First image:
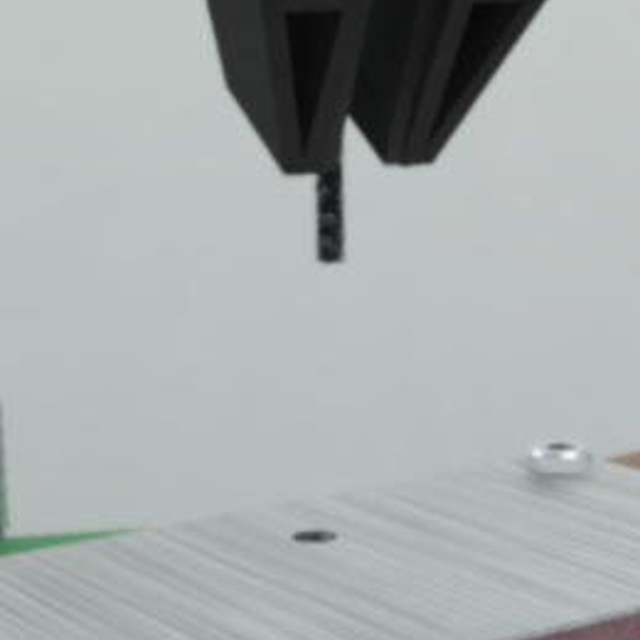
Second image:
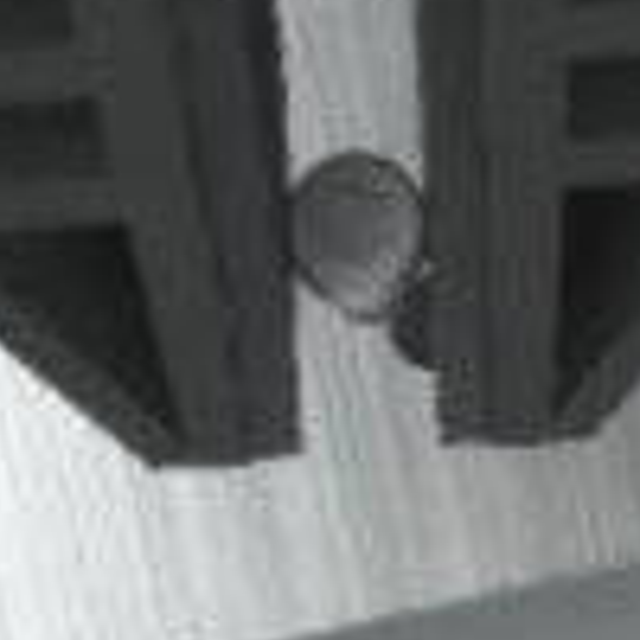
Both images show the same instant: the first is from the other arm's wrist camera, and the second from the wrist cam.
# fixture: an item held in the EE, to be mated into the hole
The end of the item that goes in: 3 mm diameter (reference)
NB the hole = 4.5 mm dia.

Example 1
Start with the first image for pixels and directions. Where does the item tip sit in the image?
(330,262)

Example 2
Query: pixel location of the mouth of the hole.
(314,536)

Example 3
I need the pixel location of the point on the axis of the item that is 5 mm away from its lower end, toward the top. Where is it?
(329,208)

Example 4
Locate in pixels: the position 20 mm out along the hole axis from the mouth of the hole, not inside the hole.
(309,331)

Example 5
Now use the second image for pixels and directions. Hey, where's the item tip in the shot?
(368,287)

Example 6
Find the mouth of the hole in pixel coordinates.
(435,322)

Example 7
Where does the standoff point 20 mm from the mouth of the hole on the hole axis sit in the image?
(435,279)

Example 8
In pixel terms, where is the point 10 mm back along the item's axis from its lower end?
(362,259)

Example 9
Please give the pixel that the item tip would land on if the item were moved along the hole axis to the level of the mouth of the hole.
(381,341)

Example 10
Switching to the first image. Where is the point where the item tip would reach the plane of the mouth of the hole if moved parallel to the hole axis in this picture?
(335,531)

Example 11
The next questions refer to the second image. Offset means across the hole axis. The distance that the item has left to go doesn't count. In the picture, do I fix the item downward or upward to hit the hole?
Fix it upward in the picture.

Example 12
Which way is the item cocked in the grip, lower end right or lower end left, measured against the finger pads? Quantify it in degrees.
0 deg
